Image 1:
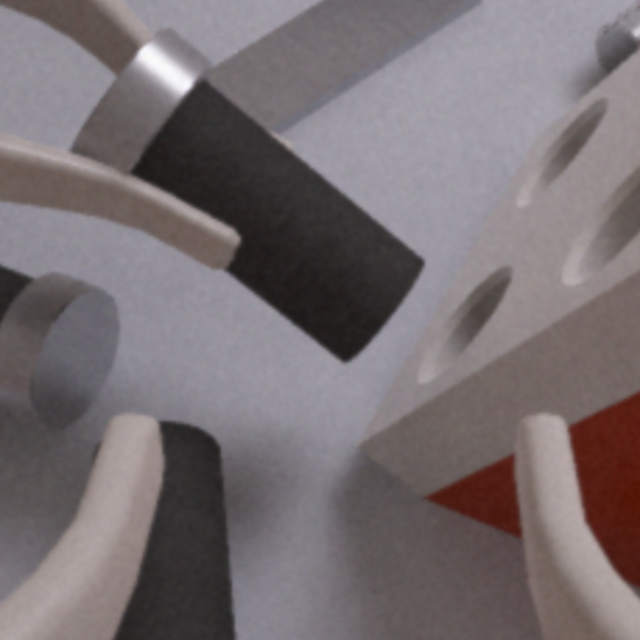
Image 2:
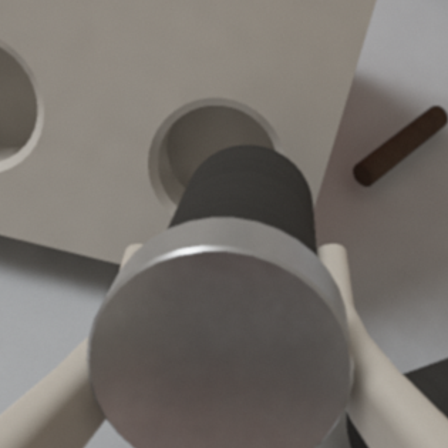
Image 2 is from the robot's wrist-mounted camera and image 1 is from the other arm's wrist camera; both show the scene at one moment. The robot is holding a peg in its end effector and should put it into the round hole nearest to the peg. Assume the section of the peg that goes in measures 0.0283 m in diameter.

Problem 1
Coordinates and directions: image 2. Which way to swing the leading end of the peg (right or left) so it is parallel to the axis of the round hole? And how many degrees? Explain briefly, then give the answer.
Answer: Leading end at [248, 209]
50 mm back along its center line: [231, 308]
If it were straight, that would be at [238, 303]
The difference has a component of 6.2 px left
At about 6.39 px/mm, that's 6.2 / 6.39 = 1.0 mm
Its tail end leans asin(1.0 / 50) = 1° that way, so its leading end points right
Answer: left, 1°

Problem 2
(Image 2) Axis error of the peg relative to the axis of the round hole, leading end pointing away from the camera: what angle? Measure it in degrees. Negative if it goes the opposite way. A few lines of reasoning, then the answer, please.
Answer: If it were straight, the peg would be seen about 17° from end-on
It's seen about 18° from end-on
Its tail end leans 18 - 17 = 1° away from the camera, so its leading end points toward the camera
Answer: -1

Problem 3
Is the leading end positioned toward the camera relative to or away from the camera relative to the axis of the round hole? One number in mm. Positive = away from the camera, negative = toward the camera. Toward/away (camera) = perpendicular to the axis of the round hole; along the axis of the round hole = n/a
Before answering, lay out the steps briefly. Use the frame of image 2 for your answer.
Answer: Image 2: leading end at [248, 209], round hole at [217, 168]
Image 1: leading end at [383, 311], round hole at [464, 324]
Let g be the gap along the axis, d the offset away from image 2's camera, and s the offset to the right in image 2
s ≈ 8.7 mm
In image 2 it looks 6.4 mm out along the axis: 0.25 g + 0.96 d - 0.09 s = 6.4
In image 1 it looks 15.3 mm out along the axis: 0.98 g + 0.17 d - 0.14 s = 15.3
Solving: g = 16.3 mm, d = 3.2 mm
Answer: +3.2
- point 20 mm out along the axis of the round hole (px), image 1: [394, 267]
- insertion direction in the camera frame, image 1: [0.77, 0.58, 0.26]
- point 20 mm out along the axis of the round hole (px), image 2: [210, 191]
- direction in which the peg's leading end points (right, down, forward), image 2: [0.02, -0.41, 0.91]
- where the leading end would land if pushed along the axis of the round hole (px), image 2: [250, 188]
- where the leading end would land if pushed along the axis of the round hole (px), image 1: [441, 357]
